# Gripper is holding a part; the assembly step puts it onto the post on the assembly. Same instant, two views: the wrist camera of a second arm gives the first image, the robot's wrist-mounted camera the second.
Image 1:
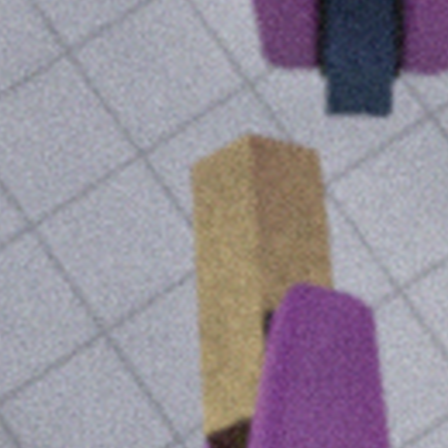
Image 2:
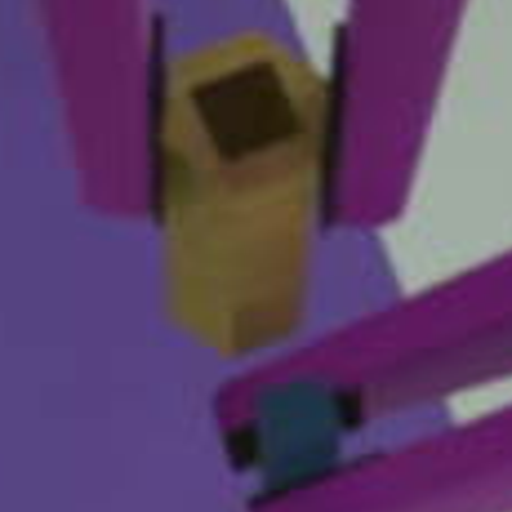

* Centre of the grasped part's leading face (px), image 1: [259, 178]
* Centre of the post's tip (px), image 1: [359, 93]
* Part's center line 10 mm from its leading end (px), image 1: [266, 269]
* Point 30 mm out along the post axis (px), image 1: [351, 377]
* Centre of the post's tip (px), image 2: [300, 411]
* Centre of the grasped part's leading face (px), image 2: [238, 291]
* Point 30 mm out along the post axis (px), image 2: [305, 212]
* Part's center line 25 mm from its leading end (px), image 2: [245, 132]
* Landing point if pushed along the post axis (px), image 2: [240, 339]
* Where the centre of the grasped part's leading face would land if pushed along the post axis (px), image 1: [263, 110]
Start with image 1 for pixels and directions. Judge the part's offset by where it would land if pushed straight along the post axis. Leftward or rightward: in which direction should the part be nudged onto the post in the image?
Rightward
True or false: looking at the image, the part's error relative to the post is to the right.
False
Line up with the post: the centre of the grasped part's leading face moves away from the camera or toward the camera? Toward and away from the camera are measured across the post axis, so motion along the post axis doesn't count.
Toward
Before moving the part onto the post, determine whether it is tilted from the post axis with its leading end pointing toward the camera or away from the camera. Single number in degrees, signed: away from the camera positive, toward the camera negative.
1
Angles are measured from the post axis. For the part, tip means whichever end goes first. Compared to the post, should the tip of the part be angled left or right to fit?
Right.
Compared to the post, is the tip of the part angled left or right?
Left.
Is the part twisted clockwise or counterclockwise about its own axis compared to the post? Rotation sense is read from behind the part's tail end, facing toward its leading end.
Counterclockwise
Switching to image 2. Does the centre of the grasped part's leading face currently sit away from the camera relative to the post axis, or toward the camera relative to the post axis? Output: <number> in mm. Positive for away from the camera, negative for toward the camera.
7.6
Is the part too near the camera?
No
